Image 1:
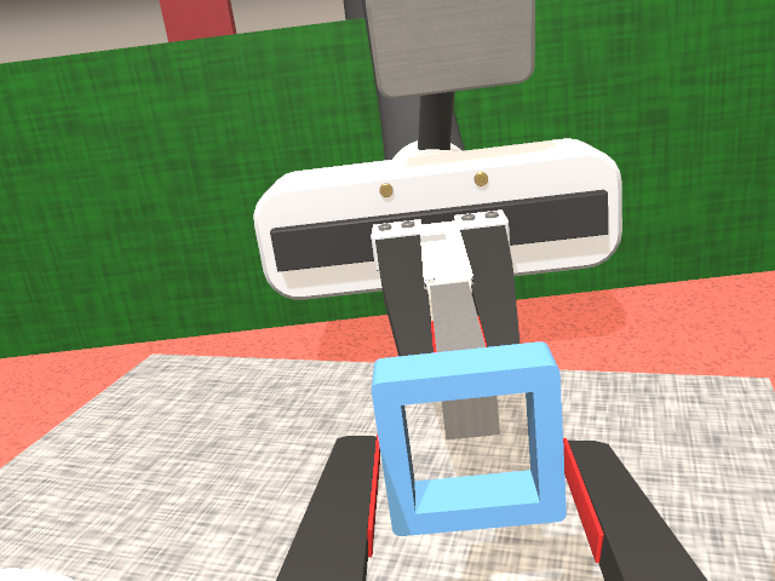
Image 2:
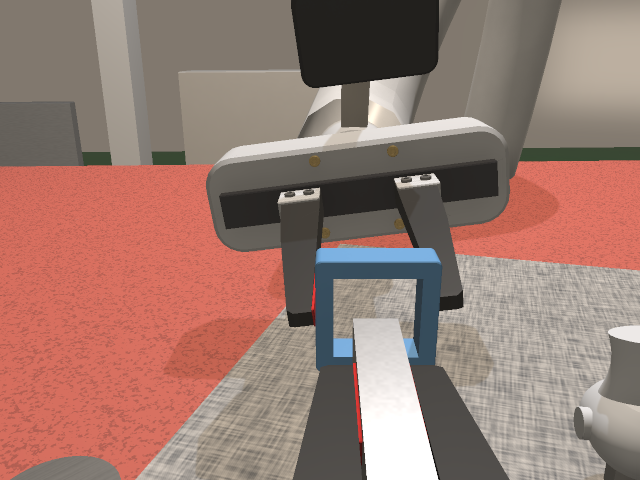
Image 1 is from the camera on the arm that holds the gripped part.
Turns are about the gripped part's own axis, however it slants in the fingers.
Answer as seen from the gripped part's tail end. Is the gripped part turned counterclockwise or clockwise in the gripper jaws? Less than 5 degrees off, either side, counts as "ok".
Counterclockwise
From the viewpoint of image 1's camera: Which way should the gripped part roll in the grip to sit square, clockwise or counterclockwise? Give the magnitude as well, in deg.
Clockwise, 7.5 degrees
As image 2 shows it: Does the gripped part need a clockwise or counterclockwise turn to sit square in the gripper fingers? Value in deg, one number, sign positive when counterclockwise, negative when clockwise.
7.5
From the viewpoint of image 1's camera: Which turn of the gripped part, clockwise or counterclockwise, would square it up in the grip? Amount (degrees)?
Clockwise, 7.5 degrees
